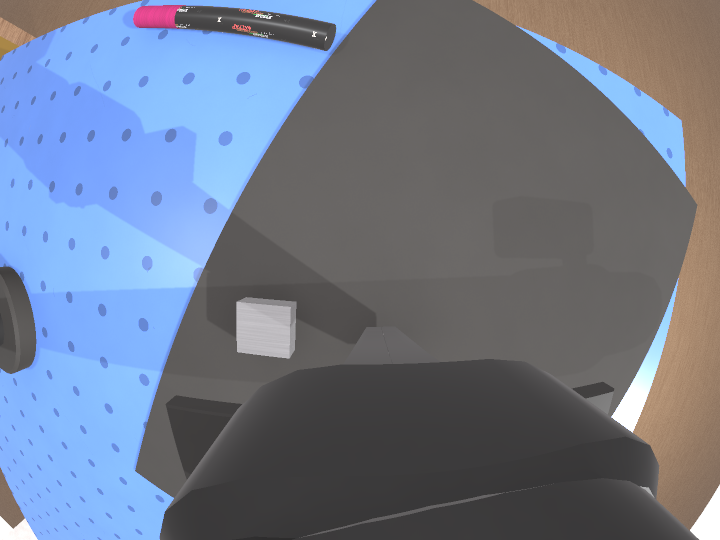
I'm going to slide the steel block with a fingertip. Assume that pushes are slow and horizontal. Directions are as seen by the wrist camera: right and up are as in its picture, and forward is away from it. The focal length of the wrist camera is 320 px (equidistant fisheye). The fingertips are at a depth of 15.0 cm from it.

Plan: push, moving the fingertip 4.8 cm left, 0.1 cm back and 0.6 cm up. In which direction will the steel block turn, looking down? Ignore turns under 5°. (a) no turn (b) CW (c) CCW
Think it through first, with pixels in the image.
The push goes from [380, 341] to [280, 327].
In the image, it goes mostly left.
The center of mass is at [266, 326].
The push's line passes through the center of mass.
Pushing left, through the center of mass, slides it with almost no turn.
Answer: a
